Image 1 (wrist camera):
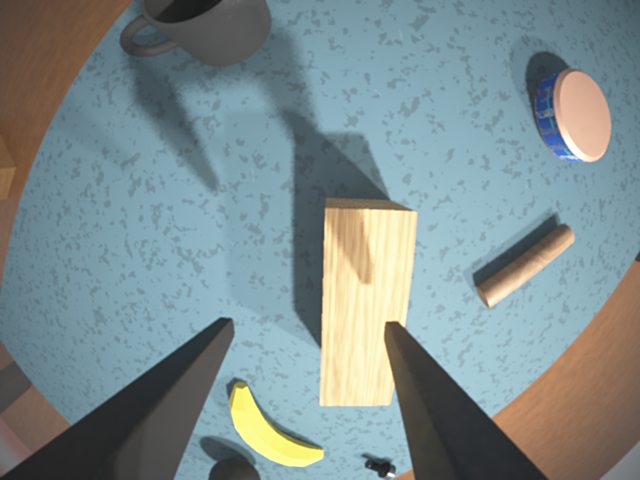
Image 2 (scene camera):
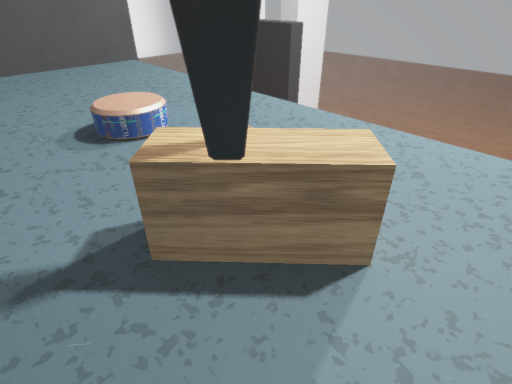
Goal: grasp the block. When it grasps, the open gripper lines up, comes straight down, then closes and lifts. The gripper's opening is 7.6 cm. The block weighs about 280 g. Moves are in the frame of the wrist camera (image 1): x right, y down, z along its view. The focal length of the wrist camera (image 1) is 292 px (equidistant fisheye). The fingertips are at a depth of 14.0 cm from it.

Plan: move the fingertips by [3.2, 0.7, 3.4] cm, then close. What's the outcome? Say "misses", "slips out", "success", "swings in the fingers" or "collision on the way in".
success

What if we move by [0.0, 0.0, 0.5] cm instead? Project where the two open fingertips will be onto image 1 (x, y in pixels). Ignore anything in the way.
[236, 323] and [382, 326]

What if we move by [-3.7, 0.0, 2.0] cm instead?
[186, 312] and [310, 320]
